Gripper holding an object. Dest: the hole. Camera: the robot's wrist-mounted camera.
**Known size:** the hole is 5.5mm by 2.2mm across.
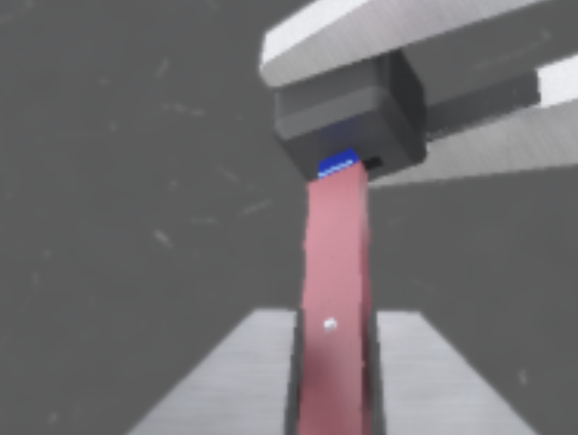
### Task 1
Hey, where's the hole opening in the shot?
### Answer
[364, 166]

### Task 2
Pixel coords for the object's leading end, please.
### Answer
[338, 159]

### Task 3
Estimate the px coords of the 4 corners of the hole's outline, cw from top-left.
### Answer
[344, 167], [378, 155], [384, 164], [351, 176]

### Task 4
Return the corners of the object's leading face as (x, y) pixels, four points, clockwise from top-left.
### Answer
[319, 161], [351, 147], [357, 158], [325, 172]

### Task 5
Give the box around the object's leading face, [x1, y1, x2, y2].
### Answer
[319, 147, 357, 172]

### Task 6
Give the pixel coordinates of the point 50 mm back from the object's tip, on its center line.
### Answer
[334, 387]

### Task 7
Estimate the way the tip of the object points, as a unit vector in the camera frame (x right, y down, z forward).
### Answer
[0.00, -0.45, 0.89]

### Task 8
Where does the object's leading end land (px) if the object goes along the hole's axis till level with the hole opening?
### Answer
[338, 151]

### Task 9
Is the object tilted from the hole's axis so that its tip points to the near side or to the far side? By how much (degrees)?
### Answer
Far side, 14°

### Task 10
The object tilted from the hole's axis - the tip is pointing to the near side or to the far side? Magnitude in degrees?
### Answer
Far side, 14°

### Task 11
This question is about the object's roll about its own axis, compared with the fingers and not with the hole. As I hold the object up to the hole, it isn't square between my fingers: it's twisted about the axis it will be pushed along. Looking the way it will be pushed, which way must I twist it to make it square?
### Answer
Clockwise

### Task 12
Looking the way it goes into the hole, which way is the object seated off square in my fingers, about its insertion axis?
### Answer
Counterclockwise

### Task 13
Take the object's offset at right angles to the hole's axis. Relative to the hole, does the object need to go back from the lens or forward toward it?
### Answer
Back from the lens, 3 mm.

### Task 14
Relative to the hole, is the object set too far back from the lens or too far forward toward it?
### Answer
Too far forward toward the lens, 3 mm.

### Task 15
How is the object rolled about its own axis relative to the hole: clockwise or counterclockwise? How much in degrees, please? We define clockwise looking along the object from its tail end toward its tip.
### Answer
Hard to tell from this view: probably between 8° clockwise and 21° counterclockwise. A closer look or another angle would help.

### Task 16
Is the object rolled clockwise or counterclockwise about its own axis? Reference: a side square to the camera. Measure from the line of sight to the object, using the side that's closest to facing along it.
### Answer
Counterclockwise
